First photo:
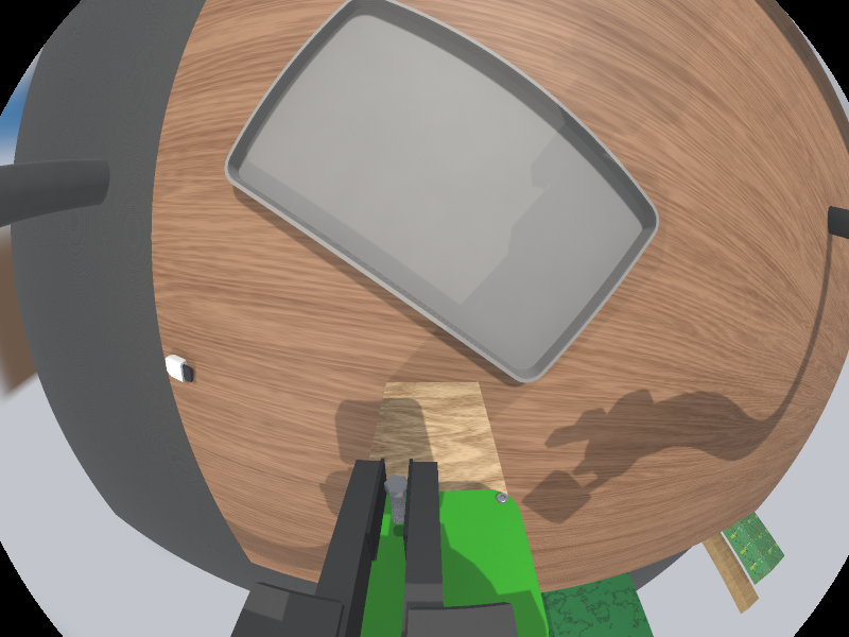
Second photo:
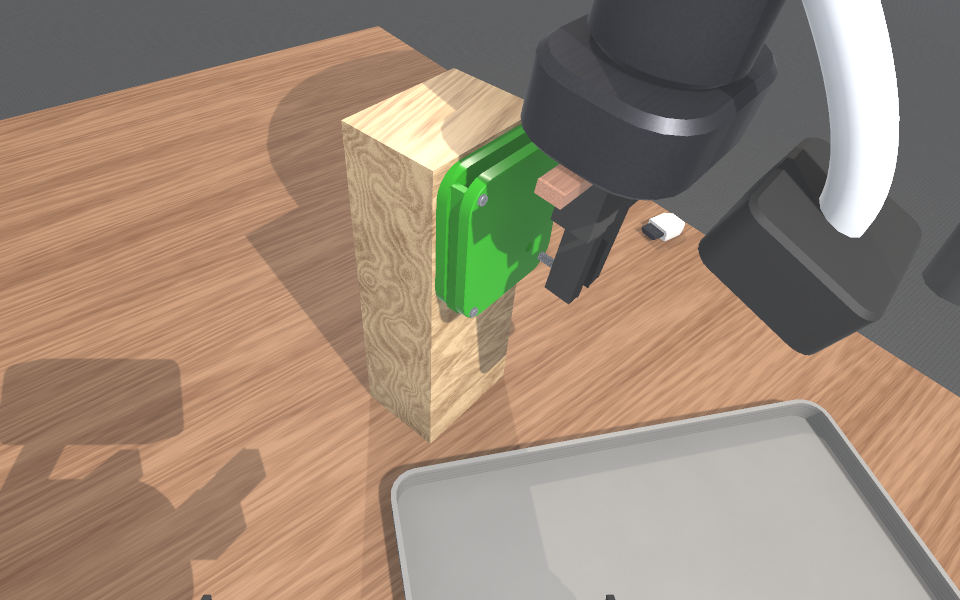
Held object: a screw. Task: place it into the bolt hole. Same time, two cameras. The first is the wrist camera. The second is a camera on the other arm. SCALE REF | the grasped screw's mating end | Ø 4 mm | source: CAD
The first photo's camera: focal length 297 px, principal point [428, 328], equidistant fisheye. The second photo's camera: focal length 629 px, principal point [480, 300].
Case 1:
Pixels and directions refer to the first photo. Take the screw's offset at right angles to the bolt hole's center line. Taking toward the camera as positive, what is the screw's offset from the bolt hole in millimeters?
-1 mm
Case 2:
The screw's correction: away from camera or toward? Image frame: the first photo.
Toward the camera.
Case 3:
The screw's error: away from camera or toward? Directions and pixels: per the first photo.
Away from the camera.
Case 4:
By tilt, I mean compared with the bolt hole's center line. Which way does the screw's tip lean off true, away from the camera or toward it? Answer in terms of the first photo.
Toward
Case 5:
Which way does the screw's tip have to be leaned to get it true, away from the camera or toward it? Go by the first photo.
Away
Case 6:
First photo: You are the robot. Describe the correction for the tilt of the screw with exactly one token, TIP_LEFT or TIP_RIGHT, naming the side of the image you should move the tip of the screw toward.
TIP_RIGHT
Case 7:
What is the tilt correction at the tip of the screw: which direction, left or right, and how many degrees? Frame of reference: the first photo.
Right, 2.5°
